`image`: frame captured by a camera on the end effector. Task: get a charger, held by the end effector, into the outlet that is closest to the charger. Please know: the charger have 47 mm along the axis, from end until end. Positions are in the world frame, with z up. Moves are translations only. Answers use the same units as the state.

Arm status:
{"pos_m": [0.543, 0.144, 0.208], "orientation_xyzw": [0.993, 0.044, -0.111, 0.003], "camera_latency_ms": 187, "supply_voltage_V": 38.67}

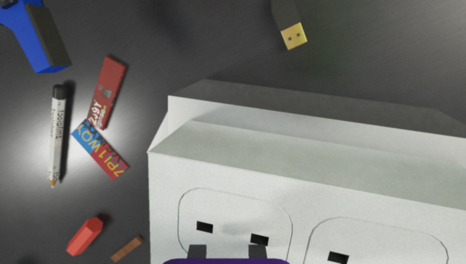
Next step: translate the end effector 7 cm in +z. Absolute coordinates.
[0.543, 0.144, 0.278]
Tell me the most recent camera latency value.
187 ms
